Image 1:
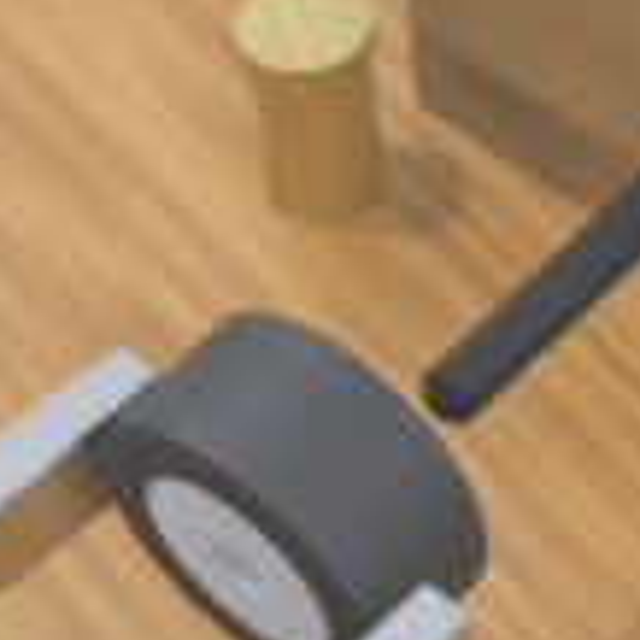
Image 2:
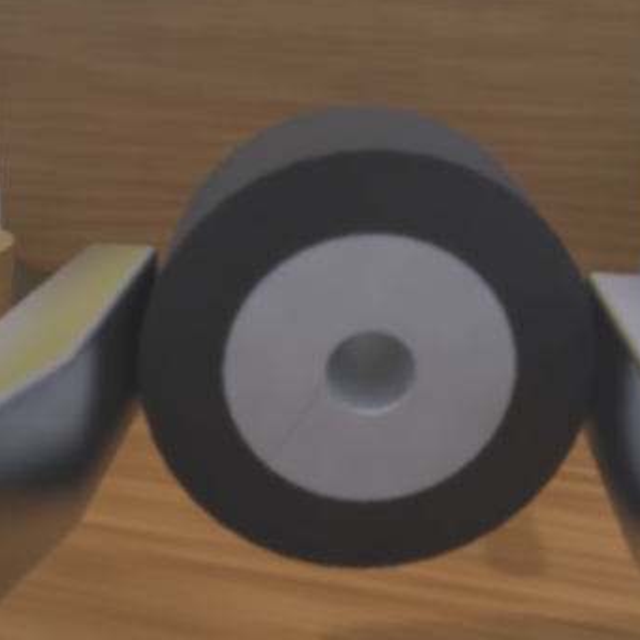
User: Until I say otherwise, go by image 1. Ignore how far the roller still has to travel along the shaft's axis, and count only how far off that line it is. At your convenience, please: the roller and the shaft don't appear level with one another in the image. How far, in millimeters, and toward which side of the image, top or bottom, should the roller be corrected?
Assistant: Toward the bottom, 2.8 mm
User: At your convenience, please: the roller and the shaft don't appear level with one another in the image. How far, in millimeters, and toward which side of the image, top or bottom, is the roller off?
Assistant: Toward the top, 2.8 mm
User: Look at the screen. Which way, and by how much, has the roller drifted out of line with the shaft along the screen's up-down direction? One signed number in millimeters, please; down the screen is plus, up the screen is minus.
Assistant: -2.8 mm
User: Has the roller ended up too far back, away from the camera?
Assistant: Yes
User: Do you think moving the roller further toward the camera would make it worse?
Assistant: No
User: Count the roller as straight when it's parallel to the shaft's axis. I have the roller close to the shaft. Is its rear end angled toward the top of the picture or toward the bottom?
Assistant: Bottom
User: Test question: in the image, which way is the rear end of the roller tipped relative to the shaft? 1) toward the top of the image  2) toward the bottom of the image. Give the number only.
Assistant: 2
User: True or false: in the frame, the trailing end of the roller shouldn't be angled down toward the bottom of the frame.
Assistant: True
